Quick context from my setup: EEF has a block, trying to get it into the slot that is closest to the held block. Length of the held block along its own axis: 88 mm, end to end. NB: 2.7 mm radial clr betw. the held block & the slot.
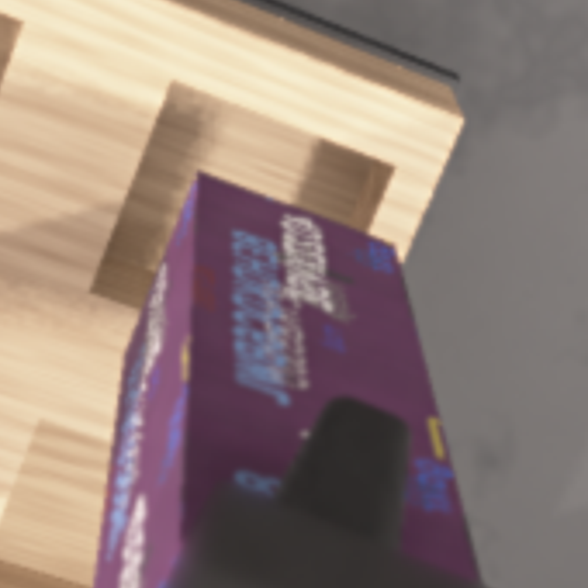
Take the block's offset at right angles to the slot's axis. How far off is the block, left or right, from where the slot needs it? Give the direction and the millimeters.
1.5 mm right

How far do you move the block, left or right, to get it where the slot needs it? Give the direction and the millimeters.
1.5 mm left

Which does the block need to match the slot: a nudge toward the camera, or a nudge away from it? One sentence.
It needs a nudge toward the camera.

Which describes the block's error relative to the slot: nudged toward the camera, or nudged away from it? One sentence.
It's nudged away from the camera.
